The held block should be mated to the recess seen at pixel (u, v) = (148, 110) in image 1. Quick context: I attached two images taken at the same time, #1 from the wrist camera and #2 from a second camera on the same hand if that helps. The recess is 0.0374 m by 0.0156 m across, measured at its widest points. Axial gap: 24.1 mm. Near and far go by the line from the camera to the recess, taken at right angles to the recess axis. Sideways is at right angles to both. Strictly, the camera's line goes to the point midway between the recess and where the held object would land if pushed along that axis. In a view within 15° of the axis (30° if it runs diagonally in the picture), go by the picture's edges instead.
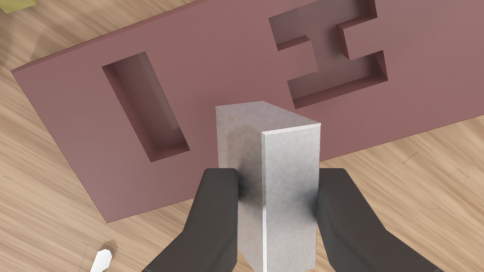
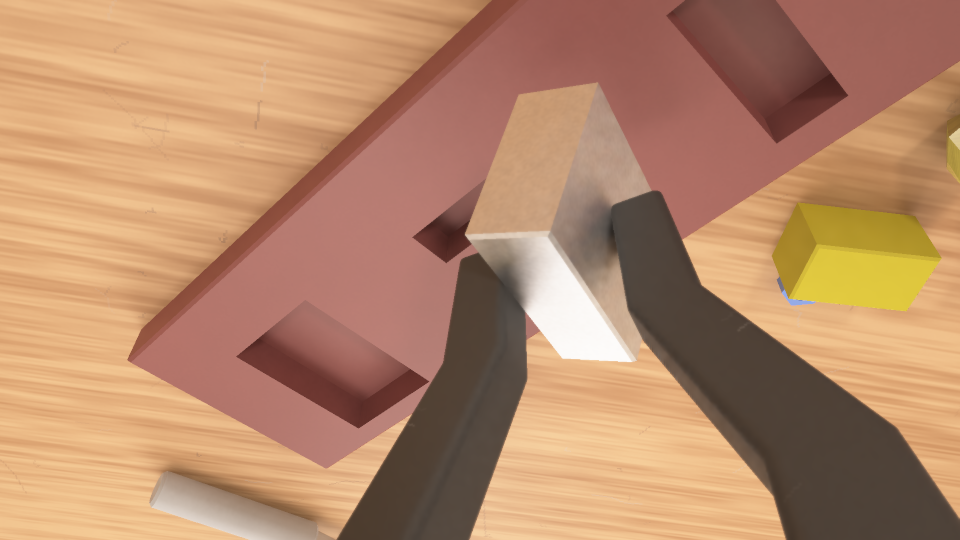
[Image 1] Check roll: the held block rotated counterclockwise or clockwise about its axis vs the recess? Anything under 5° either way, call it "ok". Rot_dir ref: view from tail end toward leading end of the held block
clockwise

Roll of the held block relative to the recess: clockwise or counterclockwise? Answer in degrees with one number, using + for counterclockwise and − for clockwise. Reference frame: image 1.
-19

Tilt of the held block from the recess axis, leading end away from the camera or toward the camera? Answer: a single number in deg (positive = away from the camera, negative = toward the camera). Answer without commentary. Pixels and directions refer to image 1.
16

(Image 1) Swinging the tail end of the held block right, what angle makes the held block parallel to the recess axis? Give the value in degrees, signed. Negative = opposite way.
-19
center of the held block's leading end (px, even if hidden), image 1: (240, 164)
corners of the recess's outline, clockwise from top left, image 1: (101, 66), (145, 51), (190, 150), (150, 162)
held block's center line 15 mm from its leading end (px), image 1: (264, 183)
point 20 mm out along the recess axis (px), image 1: (131, 136)
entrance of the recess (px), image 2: (760, 57)
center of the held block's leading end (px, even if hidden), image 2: (599, 161)
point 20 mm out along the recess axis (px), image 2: (789, 112)
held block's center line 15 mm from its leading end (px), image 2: (577, 232)
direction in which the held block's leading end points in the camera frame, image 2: [0.30, -0.83, 0.48]
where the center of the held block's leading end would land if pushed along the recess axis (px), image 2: (587, 91)
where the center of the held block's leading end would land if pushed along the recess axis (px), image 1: (241, 129)
